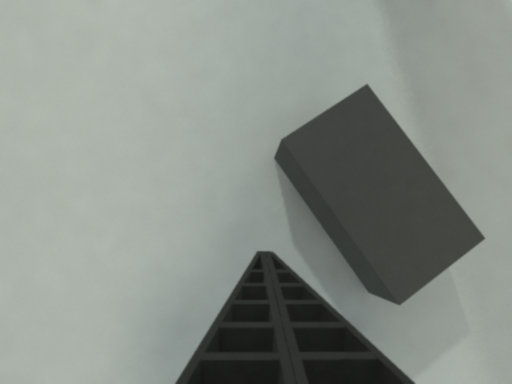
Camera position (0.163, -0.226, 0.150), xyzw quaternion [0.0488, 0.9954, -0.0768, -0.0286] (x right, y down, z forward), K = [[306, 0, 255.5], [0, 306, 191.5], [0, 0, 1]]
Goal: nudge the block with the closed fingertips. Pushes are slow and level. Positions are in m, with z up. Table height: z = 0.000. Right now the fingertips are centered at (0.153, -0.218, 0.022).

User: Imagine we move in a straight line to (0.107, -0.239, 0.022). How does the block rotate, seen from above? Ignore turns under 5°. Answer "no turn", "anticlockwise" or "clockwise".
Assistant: no turn

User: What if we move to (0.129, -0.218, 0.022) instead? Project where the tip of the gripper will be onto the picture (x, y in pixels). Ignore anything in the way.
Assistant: (323, 251)

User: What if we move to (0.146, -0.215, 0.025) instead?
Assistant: (283, 263)

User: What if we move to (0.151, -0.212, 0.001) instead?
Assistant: (266, 268)
